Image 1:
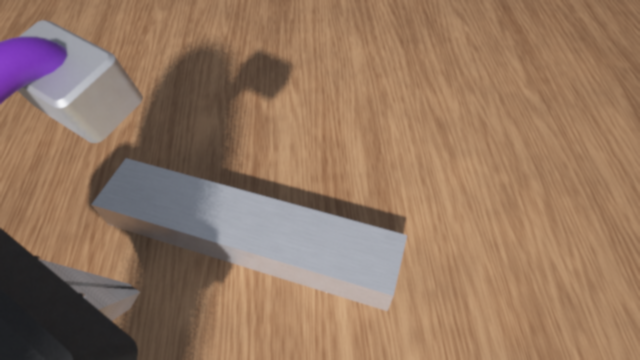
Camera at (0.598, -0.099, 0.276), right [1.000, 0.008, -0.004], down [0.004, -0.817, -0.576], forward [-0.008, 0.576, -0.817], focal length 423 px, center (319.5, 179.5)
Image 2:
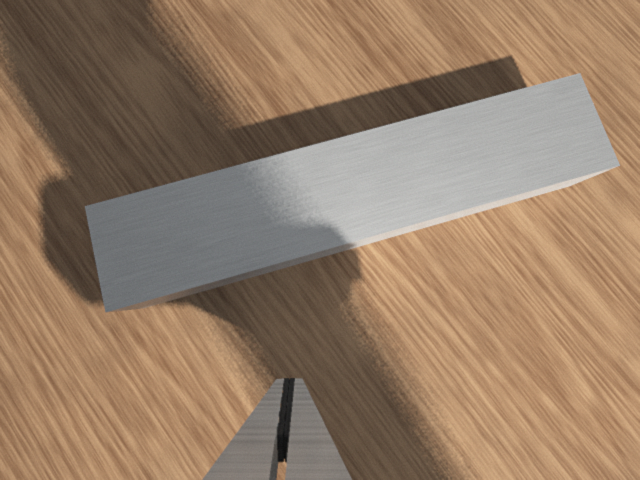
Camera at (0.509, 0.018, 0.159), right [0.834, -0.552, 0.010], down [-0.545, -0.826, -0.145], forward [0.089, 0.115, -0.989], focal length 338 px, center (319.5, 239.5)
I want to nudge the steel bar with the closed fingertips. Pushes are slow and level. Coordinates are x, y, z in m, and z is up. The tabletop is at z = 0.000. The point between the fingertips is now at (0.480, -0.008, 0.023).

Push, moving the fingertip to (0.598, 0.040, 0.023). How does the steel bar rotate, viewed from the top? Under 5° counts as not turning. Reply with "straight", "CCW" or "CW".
CCW
